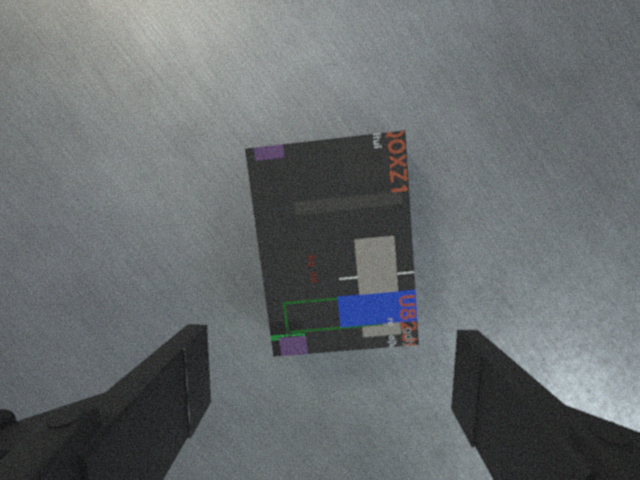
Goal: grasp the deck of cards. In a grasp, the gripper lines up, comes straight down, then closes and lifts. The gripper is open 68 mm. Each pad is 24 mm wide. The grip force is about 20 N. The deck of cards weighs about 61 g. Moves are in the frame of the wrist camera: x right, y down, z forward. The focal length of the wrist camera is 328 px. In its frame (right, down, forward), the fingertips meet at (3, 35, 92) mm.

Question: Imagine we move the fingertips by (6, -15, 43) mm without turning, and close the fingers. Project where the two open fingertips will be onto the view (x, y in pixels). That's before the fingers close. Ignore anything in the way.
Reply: (259, 287) and (425, 290)

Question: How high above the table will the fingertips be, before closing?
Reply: 8 mm

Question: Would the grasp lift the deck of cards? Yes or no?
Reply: Yes
